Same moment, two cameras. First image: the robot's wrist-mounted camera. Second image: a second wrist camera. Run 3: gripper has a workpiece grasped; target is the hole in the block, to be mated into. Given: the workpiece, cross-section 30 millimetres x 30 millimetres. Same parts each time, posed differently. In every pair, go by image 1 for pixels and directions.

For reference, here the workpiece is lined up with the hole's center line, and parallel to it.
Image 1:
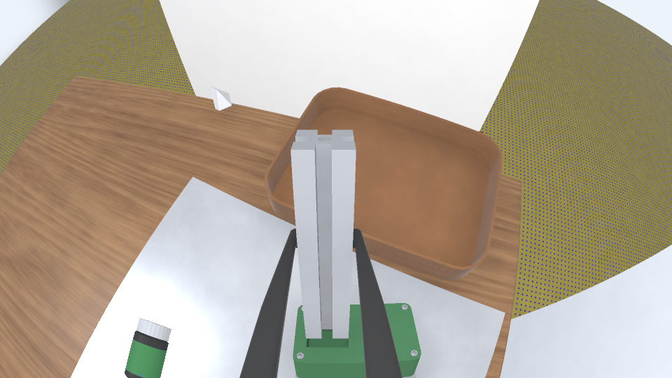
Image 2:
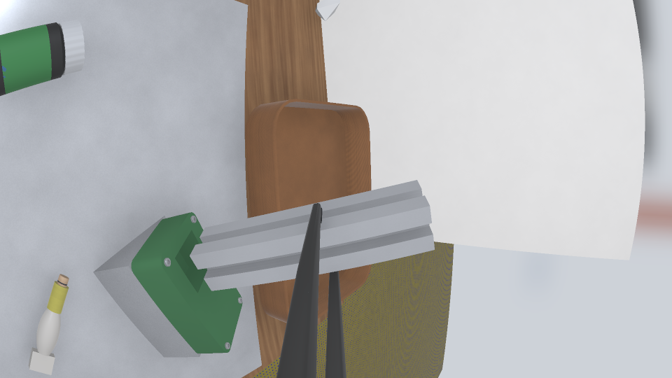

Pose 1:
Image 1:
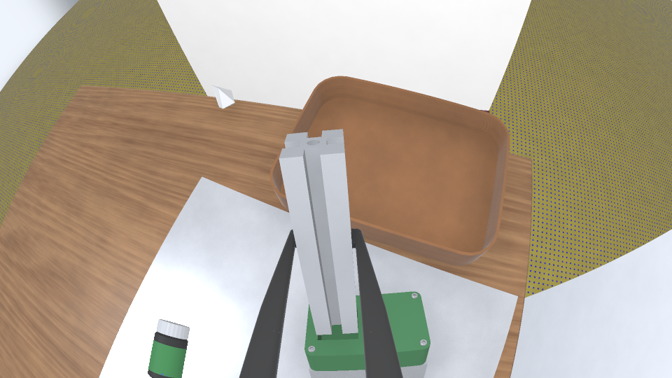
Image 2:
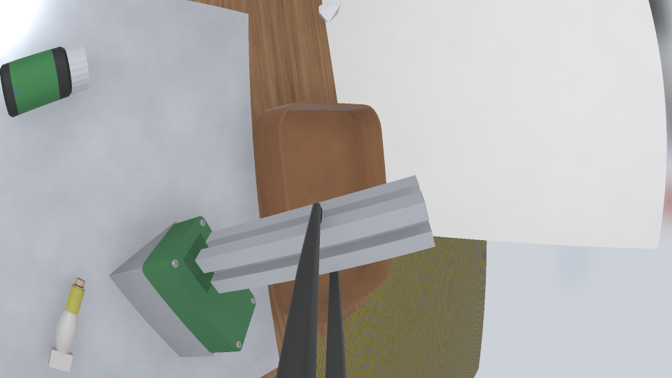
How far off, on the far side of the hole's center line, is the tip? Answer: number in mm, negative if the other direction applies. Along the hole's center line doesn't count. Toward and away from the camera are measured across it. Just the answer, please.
-2.5

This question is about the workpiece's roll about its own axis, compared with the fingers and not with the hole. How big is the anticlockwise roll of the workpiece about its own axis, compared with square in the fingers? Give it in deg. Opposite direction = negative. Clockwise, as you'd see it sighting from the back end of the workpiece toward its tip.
0

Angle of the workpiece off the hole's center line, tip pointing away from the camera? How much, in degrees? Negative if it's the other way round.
0

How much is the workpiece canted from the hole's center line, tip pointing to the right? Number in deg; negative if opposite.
0
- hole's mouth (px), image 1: [338, 323]
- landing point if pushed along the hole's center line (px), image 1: [338, 326]

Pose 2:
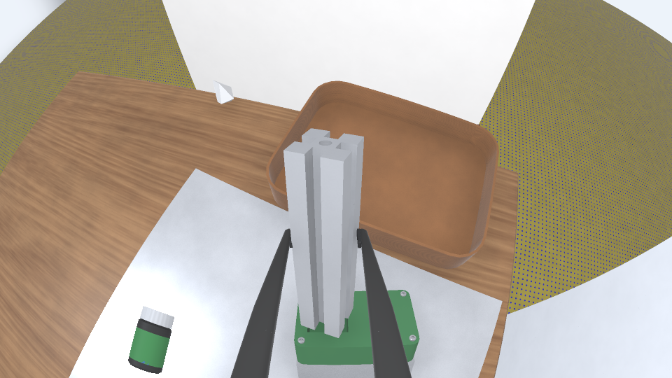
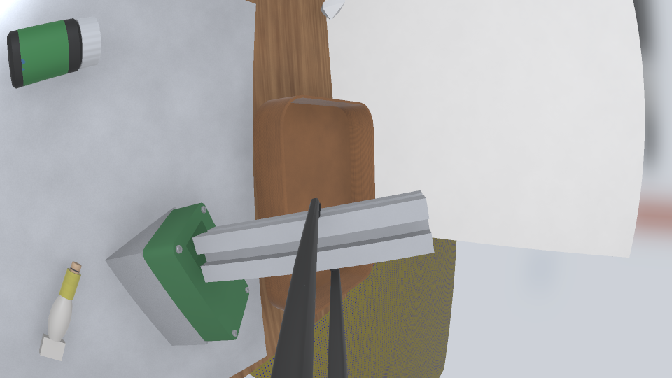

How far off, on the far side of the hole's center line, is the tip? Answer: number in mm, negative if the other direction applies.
-5.8

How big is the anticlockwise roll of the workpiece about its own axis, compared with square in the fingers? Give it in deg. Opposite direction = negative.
-22

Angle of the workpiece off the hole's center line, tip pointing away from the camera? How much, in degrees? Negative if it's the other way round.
4

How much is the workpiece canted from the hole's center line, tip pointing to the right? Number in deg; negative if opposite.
0
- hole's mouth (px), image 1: [328, 316]
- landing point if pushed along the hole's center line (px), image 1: [327, 322]

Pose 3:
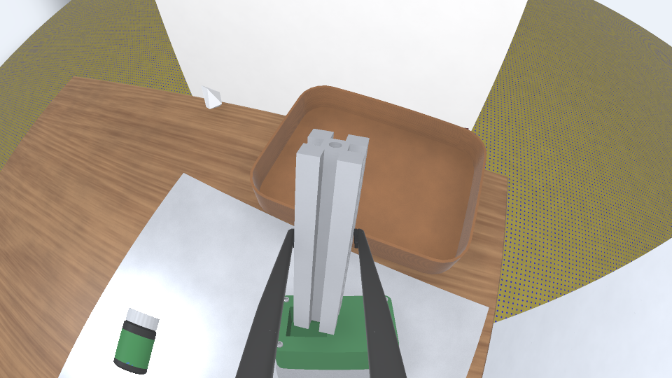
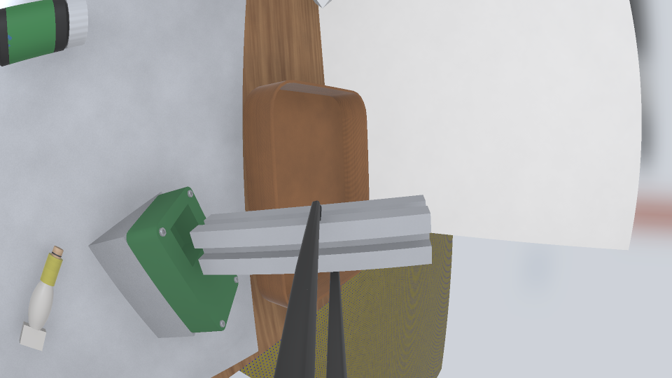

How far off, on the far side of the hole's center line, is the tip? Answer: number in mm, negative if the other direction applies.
-1.4

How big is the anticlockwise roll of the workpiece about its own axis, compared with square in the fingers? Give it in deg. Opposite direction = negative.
-12

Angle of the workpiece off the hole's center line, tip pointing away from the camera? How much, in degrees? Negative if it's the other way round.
6

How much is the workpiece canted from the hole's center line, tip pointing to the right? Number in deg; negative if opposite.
-4
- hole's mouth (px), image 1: [307, 321]
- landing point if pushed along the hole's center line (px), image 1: [318, 322]

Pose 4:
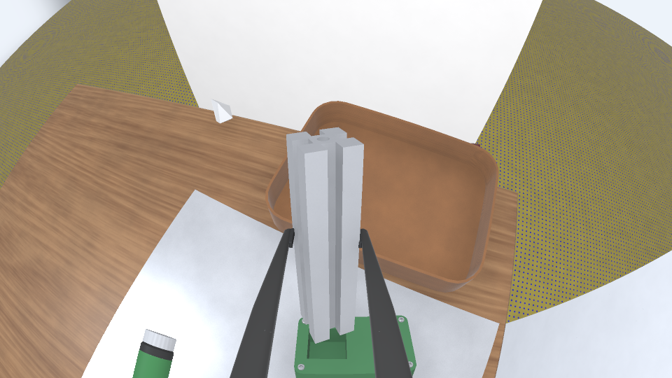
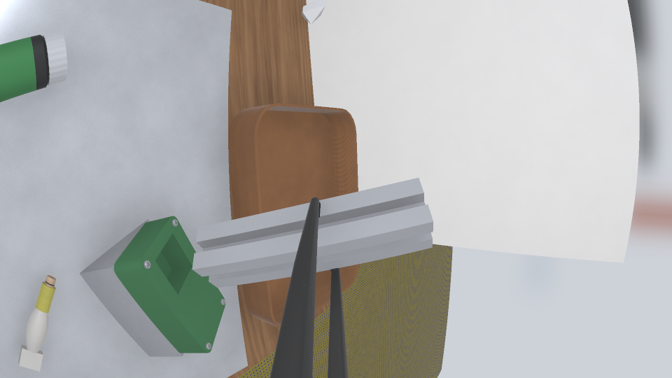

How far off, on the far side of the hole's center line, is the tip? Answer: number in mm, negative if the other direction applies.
0.0

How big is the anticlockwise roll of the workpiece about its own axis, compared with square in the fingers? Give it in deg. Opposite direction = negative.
24

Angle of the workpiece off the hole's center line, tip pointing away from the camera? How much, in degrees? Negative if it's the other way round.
0

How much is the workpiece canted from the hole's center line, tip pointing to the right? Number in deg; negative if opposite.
0
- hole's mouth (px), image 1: [327, 343]
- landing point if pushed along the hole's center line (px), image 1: [327, 343]
